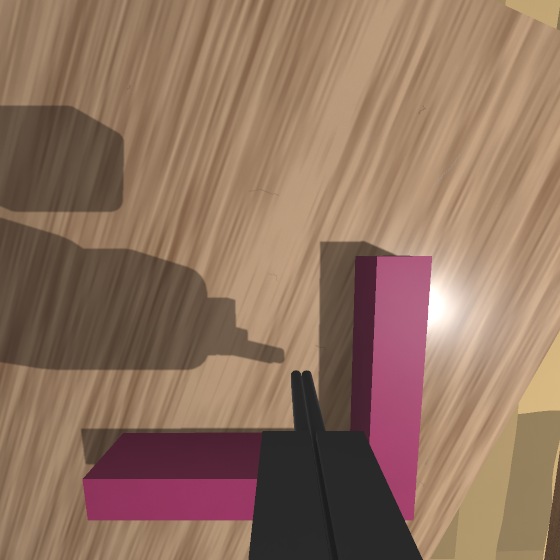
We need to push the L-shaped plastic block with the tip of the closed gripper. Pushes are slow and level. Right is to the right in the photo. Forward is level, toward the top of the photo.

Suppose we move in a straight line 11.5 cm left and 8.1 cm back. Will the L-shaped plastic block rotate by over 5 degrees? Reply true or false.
true

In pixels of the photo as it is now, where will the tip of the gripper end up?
[97, 509]

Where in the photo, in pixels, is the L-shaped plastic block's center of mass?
[302, 429]

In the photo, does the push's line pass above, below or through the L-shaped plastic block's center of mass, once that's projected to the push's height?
Above it
